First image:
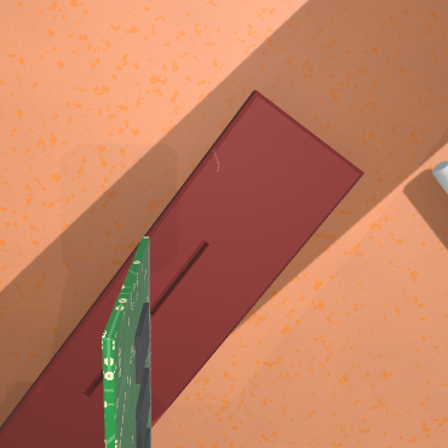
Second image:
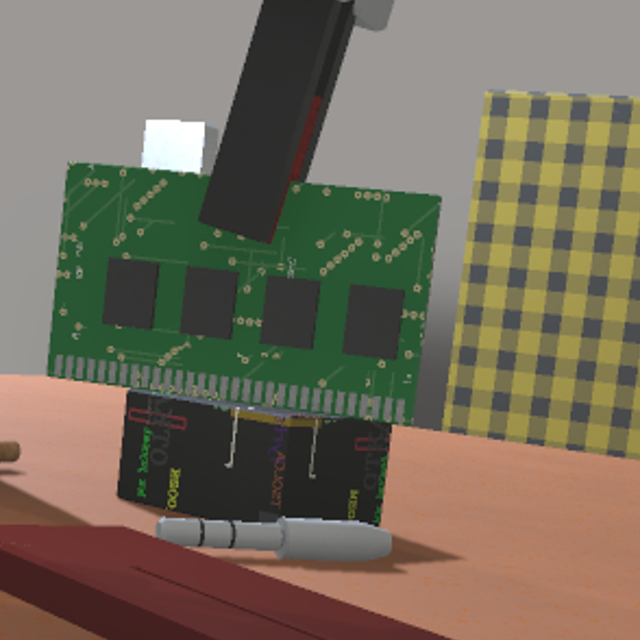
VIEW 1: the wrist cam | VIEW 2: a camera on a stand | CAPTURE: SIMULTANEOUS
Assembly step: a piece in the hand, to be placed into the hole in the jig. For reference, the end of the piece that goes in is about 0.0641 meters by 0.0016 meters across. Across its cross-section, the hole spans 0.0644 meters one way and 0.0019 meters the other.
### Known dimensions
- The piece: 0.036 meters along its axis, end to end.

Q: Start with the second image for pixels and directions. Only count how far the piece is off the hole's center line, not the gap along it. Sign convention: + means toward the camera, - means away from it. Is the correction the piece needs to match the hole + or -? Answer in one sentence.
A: The correction is +.

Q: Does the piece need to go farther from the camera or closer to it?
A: Closer to the camera, by 8.3 mm.

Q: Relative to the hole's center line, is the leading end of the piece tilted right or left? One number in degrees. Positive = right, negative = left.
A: 0

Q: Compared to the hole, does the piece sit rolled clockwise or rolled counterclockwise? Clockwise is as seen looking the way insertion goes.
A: counterclockwise

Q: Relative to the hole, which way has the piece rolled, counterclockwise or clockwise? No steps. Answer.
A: counterclockwise
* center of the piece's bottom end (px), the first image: (147, 370)
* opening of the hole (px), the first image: (143, 322)
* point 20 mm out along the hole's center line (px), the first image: (131, 366)
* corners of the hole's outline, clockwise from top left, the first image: (201, 243), (207, 247), (89, 396), (84, 393)
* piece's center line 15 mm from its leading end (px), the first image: (137, 423)
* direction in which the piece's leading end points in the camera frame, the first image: [0.00, -0.18, 0.98]
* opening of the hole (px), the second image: (236, 605)
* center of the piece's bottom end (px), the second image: (223, 400)
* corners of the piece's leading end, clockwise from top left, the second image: (52, 377), (56, 377), (405, 424), (403, 425)
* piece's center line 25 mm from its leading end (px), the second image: (241, 247)
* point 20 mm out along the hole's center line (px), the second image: (250, 483)
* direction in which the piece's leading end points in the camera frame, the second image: [-0.12, 0.99, 0.12]
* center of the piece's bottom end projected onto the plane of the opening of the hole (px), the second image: (202, 592)
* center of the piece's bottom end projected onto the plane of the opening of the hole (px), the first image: (162, 298)
